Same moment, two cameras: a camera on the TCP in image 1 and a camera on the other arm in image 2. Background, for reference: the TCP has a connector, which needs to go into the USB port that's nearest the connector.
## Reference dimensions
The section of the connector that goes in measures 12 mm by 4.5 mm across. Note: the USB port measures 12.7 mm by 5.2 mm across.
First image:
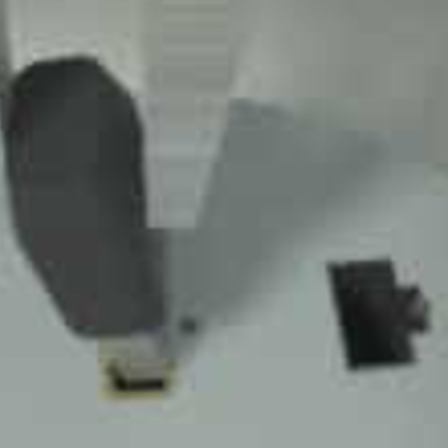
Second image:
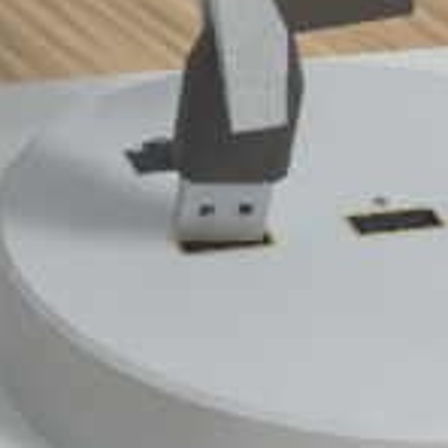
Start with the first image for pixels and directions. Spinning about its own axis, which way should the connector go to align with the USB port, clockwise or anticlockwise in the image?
It should go anticlockwise.
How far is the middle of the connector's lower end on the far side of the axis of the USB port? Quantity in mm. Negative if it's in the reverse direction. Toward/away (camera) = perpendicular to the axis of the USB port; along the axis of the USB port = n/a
1
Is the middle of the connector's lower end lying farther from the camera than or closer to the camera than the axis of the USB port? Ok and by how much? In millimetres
1 mm farther
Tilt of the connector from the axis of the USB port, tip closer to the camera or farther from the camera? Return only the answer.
farther
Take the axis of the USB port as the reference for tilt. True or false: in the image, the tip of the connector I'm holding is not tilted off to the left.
True
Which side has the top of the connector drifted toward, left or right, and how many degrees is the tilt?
Left, 14°
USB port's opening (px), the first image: (133, 332)
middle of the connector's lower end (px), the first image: (146, 323)
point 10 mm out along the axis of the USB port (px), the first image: (137, 280)
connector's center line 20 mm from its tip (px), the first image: (97, 214)
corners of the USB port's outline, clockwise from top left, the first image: (100, 277), (152, 273), (168, 390), (113, 394)
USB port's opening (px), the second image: (223, 239)
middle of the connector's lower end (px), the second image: (217, 230)
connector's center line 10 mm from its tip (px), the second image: (227, 173)
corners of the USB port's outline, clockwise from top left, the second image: (173, 234), (261, 225), (274, 244), (184, 253)
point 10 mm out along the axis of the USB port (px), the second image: (228, 172)
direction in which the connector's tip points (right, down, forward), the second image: [-0.12, 0.85, 0.51]
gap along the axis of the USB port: 1 mm
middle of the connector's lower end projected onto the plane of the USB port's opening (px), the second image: (217, 235)
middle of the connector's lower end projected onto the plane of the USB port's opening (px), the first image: (145, 326)
